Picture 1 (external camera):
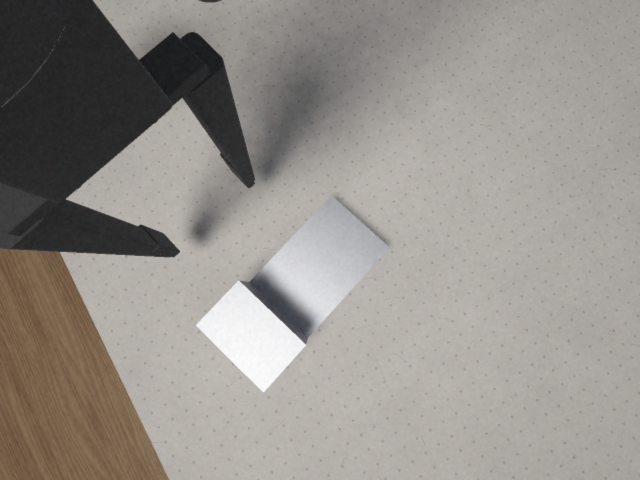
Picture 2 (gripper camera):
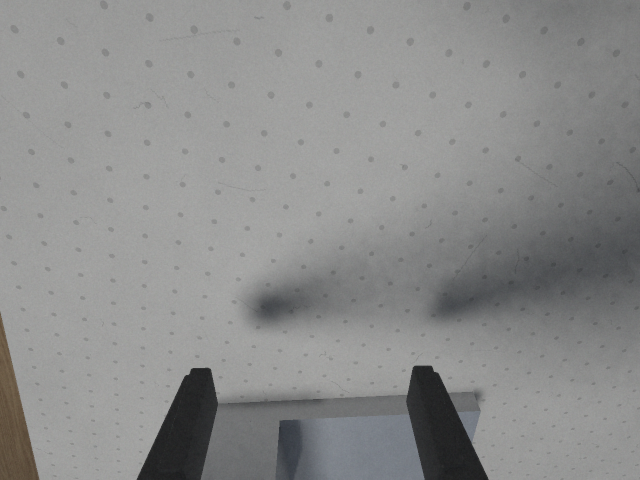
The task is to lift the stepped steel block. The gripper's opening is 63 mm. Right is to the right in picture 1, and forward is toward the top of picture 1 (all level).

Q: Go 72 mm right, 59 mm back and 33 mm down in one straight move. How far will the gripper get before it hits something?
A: About 49 mm
